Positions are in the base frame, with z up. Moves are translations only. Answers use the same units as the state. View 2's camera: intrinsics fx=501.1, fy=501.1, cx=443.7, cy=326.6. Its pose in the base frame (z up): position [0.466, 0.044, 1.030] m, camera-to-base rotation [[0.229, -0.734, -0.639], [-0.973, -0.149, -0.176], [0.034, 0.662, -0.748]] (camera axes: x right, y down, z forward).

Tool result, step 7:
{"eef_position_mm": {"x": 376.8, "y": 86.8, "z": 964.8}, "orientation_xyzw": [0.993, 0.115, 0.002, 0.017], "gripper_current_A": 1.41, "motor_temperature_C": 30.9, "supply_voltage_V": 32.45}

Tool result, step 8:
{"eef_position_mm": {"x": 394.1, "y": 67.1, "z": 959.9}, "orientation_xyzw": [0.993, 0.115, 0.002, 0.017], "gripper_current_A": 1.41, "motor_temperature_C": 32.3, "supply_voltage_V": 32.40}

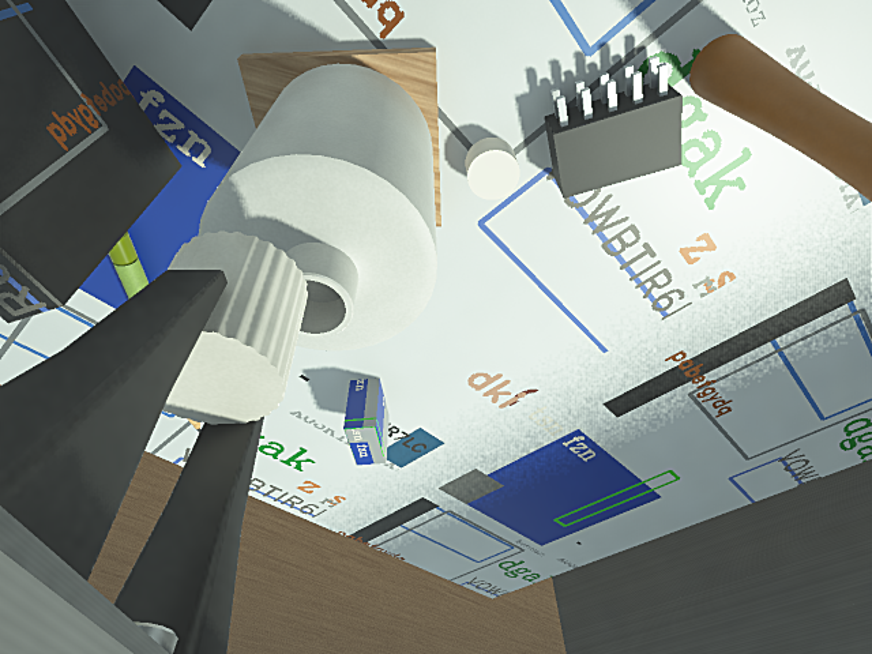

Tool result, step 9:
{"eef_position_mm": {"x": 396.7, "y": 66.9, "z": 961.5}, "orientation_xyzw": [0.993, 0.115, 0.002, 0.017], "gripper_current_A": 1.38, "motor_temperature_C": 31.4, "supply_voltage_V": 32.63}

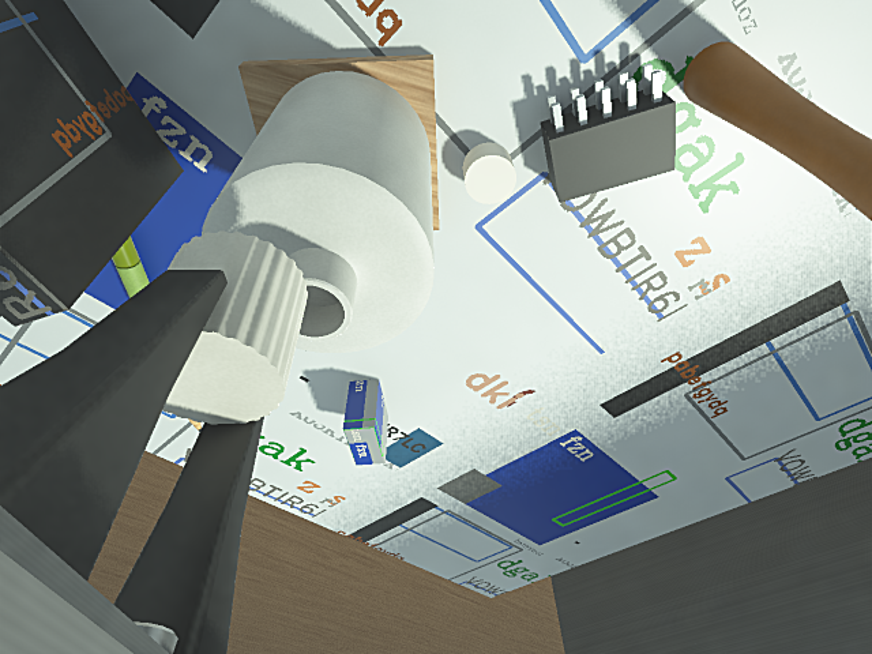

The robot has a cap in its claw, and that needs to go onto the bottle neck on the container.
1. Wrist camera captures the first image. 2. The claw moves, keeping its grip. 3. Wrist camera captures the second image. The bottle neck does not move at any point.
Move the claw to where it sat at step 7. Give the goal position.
{"x": 376.8, "y": 86.8, "z": 964.8}
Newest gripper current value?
1.38 A
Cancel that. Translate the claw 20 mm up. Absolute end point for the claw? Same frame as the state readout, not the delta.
{"x": 396.7, "y": 66.9, "z": 981.5}
